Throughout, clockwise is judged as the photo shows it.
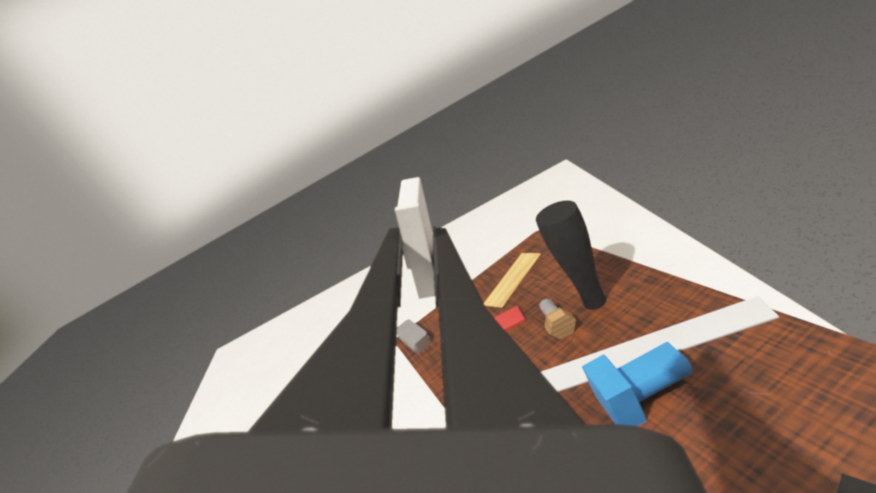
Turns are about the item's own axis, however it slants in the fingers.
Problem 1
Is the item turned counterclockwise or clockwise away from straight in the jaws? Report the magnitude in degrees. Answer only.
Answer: counterclockwise, 12°
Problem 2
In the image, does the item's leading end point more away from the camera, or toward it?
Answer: away
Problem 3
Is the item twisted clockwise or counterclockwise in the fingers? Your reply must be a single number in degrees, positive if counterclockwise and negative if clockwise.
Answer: 12
